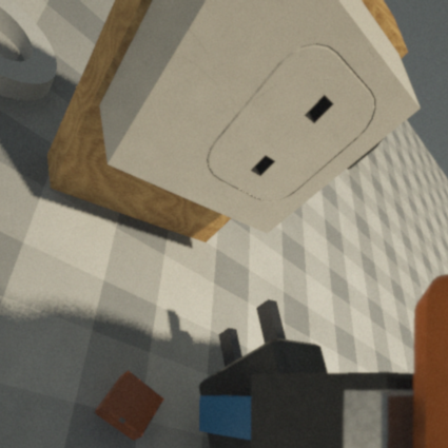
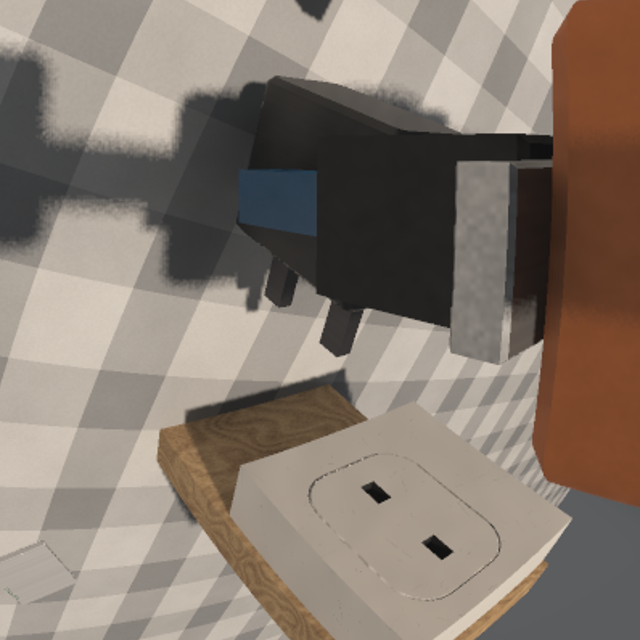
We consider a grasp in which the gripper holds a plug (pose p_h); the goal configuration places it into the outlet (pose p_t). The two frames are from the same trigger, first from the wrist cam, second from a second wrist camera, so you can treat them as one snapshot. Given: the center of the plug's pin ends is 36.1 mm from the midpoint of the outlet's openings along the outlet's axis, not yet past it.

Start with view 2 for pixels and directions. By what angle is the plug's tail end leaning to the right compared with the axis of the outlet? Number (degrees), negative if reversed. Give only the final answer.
+1
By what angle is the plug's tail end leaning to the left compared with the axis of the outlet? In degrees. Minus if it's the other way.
-1
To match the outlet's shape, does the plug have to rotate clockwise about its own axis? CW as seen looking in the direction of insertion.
Yes
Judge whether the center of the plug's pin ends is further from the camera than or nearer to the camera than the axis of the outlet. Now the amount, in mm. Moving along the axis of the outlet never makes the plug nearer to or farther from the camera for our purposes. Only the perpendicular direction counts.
16.2 mm further
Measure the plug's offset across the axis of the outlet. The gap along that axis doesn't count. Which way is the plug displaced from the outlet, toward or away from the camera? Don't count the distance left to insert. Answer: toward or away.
away
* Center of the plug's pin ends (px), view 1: [245, 317]
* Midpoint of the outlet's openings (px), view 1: [289, 139]
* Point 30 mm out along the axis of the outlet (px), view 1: [314, 228]
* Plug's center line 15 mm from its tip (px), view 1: [254, 356]
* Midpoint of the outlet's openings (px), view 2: [405, 519]
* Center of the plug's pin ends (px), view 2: [304, 324]
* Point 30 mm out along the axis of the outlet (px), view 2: [447, 432]
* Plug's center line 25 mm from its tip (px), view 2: [329, 231]
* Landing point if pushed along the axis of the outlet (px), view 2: [276, 433]
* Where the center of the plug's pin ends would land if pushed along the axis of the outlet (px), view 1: [226, 231]
